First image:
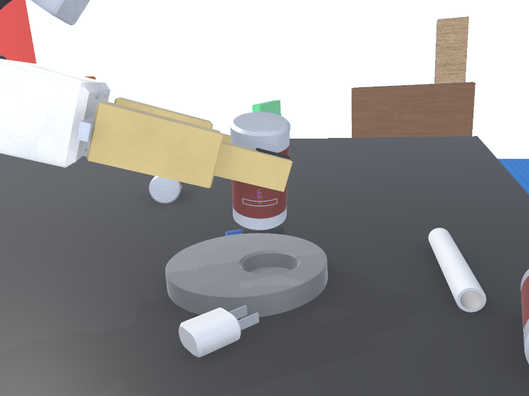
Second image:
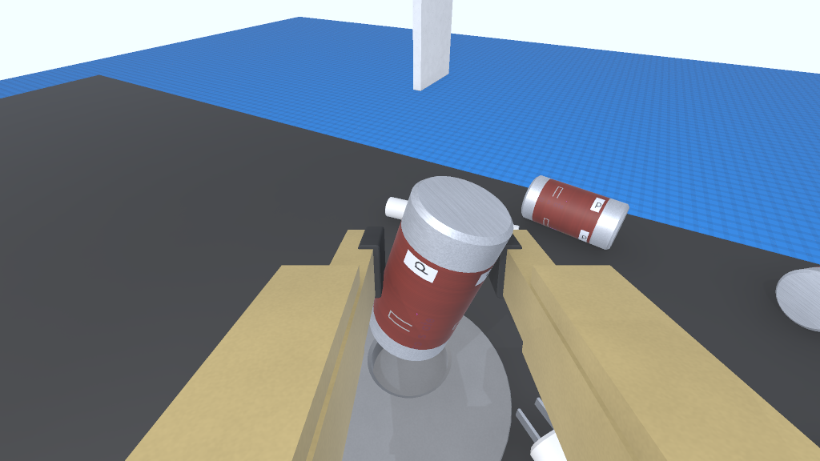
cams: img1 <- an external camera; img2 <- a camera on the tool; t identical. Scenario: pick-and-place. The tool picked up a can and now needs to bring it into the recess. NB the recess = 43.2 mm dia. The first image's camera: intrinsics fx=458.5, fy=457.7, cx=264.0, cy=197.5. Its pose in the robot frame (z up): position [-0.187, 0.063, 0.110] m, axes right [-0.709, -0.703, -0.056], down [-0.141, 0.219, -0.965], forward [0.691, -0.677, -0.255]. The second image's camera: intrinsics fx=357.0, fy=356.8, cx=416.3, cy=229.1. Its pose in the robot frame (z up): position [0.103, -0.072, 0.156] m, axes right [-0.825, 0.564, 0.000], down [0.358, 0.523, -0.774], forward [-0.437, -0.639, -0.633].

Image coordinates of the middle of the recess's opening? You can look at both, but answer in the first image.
(269, 261)
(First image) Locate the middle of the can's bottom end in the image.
(259, 216)
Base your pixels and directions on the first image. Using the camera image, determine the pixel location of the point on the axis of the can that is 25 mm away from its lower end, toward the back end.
(259, 187)
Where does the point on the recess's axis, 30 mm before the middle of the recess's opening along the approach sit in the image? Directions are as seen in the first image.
(267, 223)
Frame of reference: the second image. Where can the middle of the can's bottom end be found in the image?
(408, 325)
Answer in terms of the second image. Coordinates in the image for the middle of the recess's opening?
(409, 356)
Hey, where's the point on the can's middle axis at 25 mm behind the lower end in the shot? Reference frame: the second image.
(423, 292)
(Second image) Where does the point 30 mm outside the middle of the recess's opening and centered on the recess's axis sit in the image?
(408, 323)
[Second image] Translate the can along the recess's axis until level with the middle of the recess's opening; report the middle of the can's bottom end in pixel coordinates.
(409, 365)
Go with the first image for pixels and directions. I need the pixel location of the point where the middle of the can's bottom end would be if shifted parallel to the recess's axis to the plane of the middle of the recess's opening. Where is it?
(262, 262)
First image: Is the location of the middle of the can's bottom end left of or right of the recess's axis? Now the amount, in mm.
5.5 mm left
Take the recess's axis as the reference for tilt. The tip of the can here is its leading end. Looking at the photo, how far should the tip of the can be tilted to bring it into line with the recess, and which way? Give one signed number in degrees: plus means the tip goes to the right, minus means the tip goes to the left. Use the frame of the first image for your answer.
3°
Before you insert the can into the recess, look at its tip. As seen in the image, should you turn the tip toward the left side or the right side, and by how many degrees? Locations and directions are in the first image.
The right side, 3 degrees
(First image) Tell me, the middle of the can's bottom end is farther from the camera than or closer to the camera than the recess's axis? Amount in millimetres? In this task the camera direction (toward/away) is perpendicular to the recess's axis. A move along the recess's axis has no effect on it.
1.0 mm closer
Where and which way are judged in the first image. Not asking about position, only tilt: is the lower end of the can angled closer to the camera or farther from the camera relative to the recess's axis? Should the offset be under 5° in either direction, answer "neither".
farther
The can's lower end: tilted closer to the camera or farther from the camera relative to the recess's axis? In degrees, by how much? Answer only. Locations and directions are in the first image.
16° farther
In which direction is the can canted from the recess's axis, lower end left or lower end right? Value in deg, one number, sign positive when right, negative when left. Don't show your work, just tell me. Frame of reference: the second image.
-17
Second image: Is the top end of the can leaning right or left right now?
Right
